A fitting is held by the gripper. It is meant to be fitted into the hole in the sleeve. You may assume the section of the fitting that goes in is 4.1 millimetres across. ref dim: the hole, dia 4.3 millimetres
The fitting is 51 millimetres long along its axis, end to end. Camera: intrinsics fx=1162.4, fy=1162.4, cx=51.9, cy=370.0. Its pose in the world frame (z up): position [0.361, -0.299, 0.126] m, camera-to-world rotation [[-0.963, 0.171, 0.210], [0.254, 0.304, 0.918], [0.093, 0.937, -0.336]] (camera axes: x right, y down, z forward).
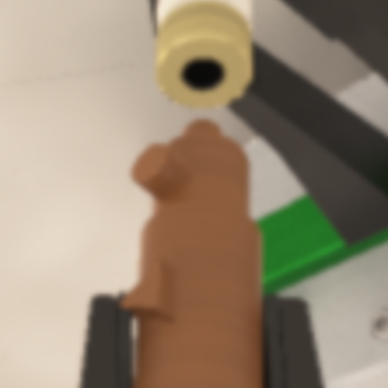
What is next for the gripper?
It's lined up and straight, so guide it straight in.
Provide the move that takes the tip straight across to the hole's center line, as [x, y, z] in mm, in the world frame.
[0.0, 0.0, 0.0]
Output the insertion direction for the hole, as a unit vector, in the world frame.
[-0.10, 0.29, -0.95]
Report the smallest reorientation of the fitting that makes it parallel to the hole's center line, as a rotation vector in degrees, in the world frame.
[0, 0, 0]
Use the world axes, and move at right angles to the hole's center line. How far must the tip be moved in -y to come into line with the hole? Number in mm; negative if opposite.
0.0
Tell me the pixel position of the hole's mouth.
[203, 74]
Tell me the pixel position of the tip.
[202, 133]
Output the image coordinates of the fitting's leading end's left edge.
[182, 133]
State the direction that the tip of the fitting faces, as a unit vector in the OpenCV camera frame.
[0.09, -0.82, 0.57]
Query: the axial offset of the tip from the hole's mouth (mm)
8.8 mm
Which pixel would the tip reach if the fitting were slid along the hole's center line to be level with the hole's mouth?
[203, 74]
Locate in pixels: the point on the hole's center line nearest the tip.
[202, 133]
